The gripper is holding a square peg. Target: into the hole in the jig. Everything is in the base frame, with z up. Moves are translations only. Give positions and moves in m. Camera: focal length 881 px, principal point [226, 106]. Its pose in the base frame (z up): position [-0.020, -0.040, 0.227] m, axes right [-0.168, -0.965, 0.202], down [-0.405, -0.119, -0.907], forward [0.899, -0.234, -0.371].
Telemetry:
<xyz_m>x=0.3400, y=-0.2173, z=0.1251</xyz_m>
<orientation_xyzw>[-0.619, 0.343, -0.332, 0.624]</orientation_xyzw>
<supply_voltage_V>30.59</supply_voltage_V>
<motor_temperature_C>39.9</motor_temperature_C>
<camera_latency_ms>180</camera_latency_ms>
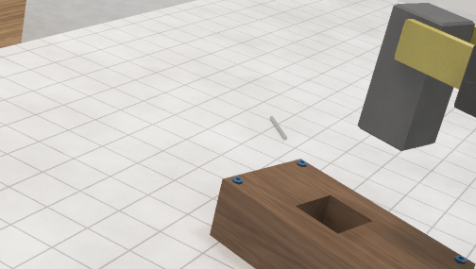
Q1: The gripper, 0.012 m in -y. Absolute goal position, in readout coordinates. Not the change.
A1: x=0.3400, y=-0.2293, z=0.1251
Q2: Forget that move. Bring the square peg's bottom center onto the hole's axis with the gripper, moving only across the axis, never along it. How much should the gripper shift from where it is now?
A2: x=0.0066, y=0.0166, z=0.0000
